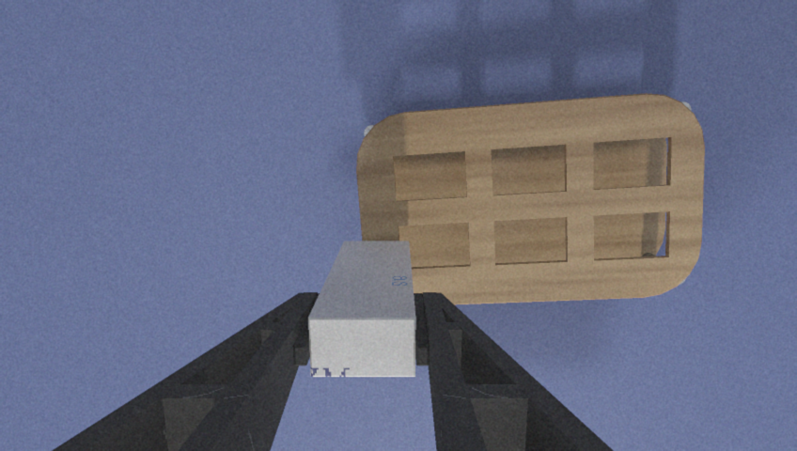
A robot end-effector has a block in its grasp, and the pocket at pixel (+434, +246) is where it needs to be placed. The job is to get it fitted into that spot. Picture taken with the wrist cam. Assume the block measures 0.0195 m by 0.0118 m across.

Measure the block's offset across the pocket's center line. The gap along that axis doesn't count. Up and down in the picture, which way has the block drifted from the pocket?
Down
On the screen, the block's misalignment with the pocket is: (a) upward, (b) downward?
(b) downward
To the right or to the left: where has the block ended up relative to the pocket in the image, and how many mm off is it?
To the left, 17.3 mm
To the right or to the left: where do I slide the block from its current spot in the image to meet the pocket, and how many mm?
To the right, 17.3 mm
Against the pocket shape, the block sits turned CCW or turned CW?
CW
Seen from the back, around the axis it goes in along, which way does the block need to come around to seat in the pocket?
Counterclockwise
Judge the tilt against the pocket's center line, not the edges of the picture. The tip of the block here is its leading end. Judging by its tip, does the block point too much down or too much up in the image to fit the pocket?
up
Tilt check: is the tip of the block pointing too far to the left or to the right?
left
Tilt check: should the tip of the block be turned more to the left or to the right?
right
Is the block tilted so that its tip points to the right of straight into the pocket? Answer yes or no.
no
